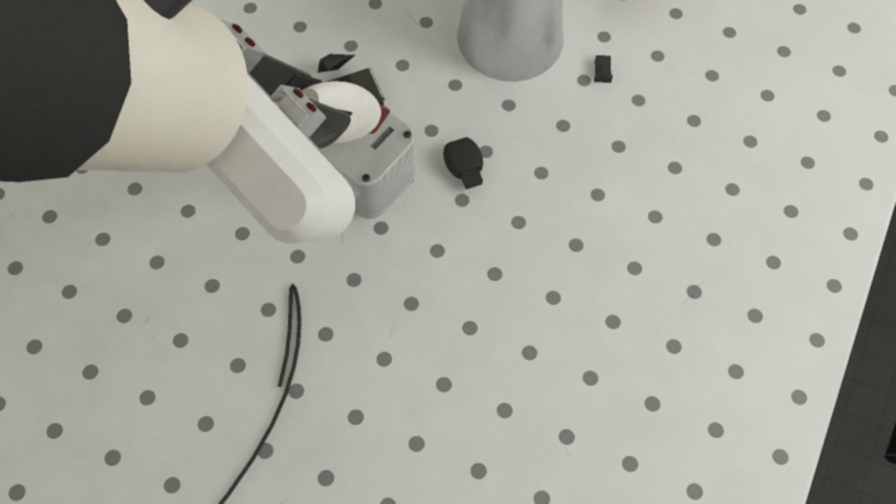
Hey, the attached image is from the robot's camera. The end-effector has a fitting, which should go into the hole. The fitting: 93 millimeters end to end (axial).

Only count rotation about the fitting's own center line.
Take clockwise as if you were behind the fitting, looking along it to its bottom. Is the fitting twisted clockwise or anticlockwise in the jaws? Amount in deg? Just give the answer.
7° anticlockwise
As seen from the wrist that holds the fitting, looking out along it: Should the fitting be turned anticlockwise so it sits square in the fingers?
no
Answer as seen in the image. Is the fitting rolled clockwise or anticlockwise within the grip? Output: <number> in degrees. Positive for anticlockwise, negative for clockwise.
+7
